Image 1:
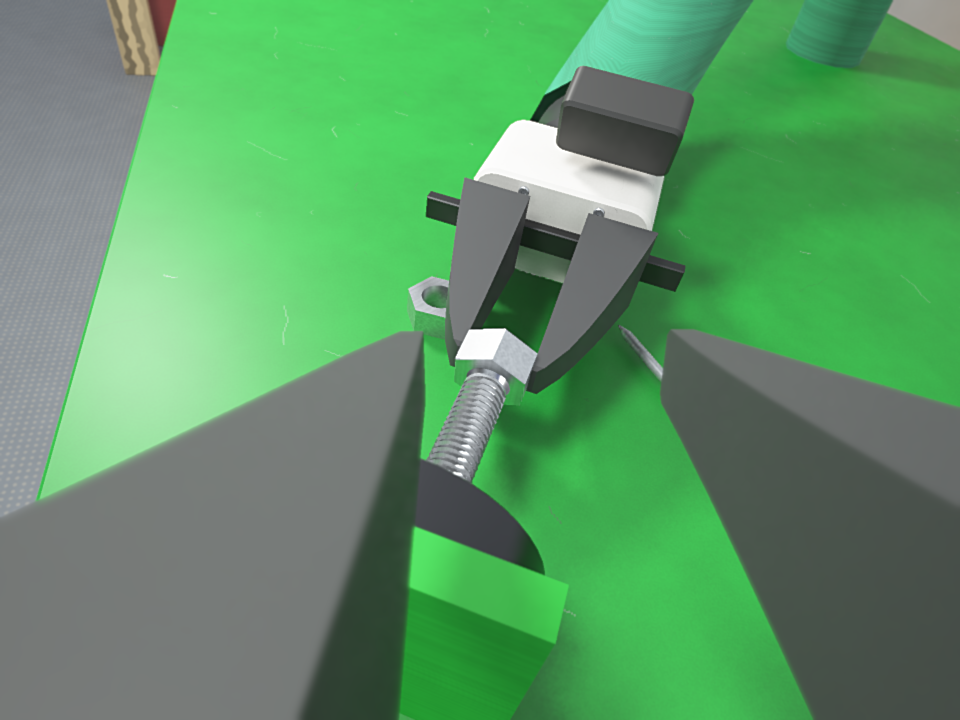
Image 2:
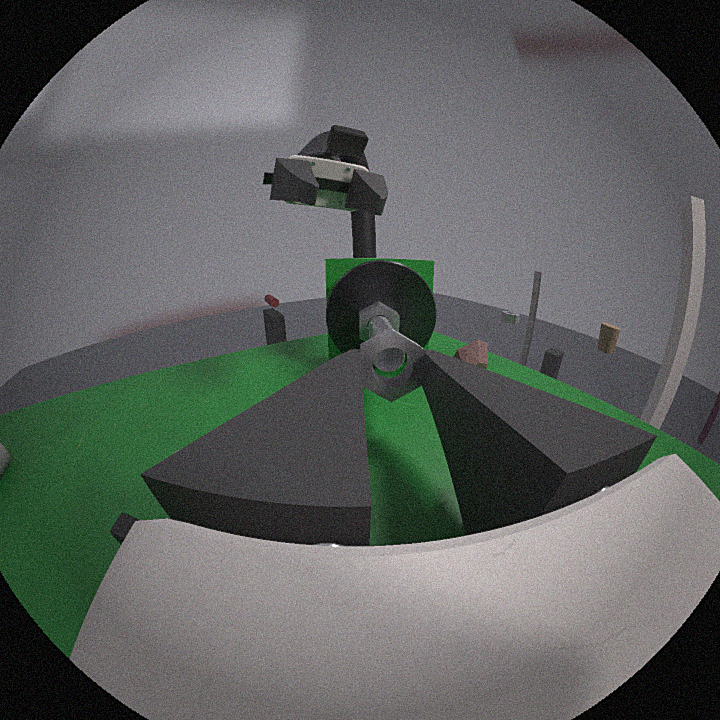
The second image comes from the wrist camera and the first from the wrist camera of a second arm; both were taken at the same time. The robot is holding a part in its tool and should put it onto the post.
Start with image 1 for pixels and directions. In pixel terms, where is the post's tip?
(485, 388)
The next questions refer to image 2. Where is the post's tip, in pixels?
(388, 357)
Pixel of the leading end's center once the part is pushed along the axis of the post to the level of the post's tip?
(388, 357)
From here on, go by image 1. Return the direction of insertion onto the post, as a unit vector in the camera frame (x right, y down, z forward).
[-0.32, 0.65, -0.70]
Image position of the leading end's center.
(488, 382)
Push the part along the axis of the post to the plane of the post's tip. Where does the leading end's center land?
(485, 389)
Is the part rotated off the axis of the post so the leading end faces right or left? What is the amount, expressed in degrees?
0°
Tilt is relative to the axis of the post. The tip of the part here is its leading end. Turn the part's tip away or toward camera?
toward
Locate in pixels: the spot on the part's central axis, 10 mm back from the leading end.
(497, 361)
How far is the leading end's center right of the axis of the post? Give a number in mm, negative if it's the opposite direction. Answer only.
0
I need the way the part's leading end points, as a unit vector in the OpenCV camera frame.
[-0.36, 0.75, -0.55]
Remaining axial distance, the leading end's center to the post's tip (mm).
3 mm
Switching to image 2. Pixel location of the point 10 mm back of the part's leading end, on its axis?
(391, 365)
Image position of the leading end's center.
(389, 360)
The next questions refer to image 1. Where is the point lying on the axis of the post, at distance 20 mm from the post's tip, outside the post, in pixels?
(501, 352)
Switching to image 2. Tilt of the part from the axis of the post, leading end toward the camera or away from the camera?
away
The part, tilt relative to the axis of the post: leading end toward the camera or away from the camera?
away
